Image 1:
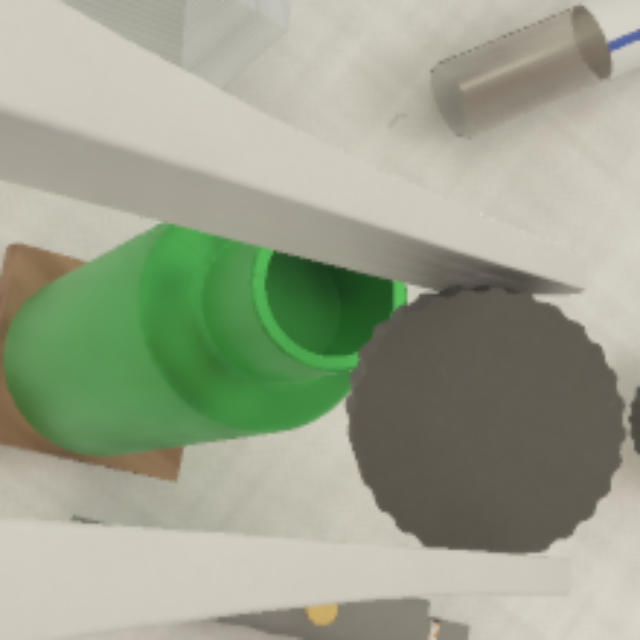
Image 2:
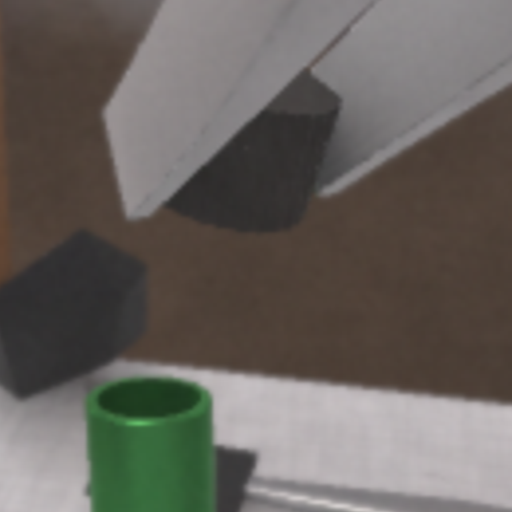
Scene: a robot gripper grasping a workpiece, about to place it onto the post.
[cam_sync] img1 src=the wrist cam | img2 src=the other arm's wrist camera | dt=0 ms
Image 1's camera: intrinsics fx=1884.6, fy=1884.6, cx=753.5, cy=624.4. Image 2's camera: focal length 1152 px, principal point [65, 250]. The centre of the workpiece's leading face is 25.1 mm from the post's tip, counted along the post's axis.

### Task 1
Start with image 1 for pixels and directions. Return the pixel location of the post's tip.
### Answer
[331, 289]
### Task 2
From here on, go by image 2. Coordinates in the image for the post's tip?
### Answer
[148, 397]
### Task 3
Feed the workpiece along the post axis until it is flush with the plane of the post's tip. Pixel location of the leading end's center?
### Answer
[222, 368]
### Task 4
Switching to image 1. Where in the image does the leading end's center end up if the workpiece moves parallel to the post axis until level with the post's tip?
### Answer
[378, 423]
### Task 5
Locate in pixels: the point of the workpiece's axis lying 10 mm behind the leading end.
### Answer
[483, 420]
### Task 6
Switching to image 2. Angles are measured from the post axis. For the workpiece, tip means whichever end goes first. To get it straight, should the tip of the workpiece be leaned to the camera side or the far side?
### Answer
Lean it 12° to the camera side.
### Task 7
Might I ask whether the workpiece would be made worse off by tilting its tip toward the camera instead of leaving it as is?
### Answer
No
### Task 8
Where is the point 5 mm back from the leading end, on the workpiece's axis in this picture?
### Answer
[228, 157]
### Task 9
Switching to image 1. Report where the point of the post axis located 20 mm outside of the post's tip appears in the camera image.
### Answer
[401, 266]
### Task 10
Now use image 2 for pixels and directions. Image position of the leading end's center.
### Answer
[219, 190]
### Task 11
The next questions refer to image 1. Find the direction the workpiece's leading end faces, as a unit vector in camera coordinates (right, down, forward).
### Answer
[-0.23, -0.19, 0.95]
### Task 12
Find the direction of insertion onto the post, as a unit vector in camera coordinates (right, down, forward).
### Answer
[-0.52, -0.04, 0.85]
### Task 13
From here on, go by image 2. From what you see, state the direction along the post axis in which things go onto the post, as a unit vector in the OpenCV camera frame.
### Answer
[0.05, 0.97, 0.25]
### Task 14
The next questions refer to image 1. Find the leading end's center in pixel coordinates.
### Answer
[473, 411]
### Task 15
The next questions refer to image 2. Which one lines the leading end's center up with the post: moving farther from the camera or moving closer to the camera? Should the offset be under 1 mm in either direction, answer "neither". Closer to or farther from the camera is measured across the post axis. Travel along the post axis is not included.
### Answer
Closer
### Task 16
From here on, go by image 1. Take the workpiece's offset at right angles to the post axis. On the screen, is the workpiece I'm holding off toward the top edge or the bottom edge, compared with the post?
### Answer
bottom
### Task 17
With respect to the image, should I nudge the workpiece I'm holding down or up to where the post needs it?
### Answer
up
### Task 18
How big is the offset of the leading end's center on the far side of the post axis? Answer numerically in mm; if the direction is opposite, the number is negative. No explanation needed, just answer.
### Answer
1.3
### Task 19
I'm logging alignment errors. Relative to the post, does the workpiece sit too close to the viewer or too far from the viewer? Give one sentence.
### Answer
It sits too far from the viewer.
